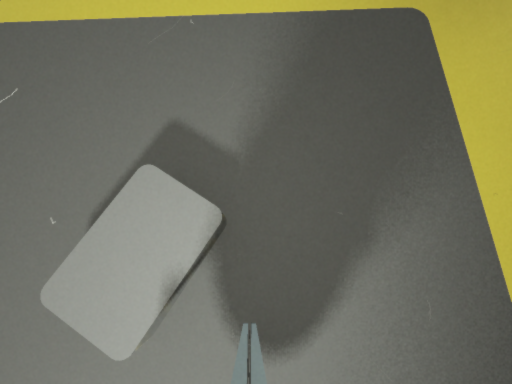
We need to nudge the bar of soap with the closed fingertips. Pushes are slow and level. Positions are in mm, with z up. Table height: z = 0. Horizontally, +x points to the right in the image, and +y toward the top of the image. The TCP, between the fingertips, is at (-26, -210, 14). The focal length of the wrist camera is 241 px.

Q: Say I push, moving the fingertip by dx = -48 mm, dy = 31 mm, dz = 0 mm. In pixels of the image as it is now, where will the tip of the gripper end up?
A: (162, 265)

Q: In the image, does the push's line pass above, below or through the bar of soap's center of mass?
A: Through it

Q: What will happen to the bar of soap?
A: It slides along with almost no turn.

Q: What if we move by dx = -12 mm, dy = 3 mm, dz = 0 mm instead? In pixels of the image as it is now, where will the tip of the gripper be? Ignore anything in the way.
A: (227, 320)
